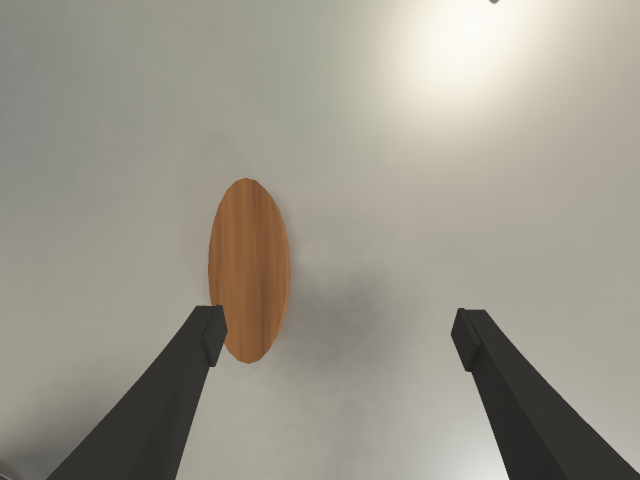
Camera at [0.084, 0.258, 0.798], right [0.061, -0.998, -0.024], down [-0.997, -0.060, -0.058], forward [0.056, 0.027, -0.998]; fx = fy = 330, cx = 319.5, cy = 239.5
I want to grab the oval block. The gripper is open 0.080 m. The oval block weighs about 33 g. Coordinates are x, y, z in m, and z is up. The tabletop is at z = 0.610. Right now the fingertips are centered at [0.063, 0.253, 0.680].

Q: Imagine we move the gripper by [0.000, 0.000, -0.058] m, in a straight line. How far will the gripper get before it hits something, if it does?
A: About 0.049 m
